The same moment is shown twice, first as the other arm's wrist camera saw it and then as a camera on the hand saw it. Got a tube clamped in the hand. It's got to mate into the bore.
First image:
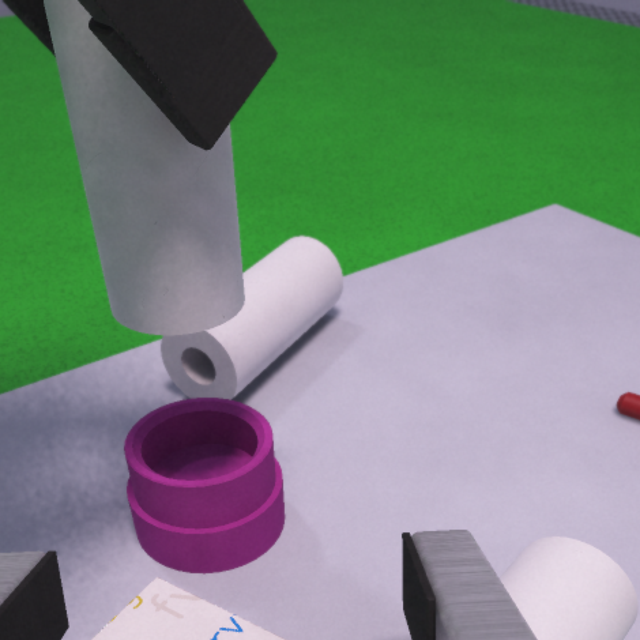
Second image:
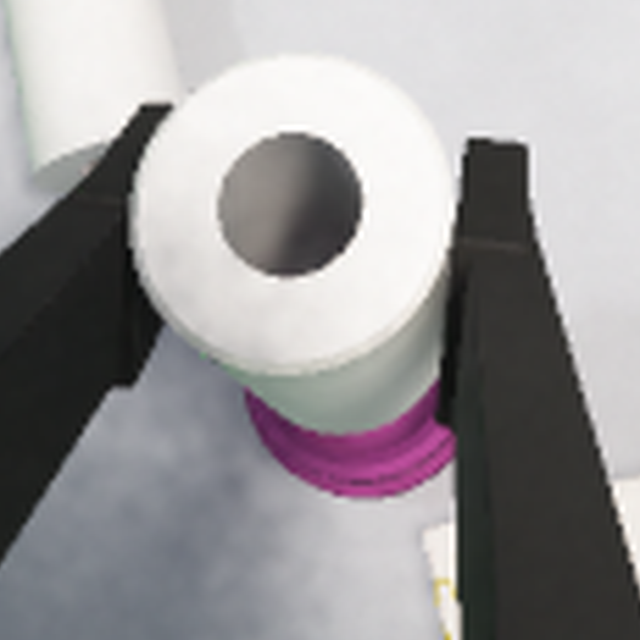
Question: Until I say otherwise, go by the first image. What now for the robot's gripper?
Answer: It's lined up and straight, so guide it straight in.
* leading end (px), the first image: (178, 301)
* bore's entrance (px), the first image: (199, 438)
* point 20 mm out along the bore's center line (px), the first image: (189, 375)
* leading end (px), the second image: (344, 320)
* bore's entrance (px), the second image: (359, 354)
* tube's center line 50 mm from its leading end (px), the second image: (316, 259)
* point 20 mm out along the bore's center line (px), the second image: (352, 338)
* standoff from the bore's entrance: 40.0 mm
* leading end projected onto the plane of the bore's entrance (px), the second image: (359, 354)
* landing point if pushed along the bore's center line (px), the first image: (199, 438)
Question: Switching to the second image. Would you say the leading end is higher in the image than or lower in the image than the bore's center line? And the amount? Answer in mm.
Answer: 0.0 mm
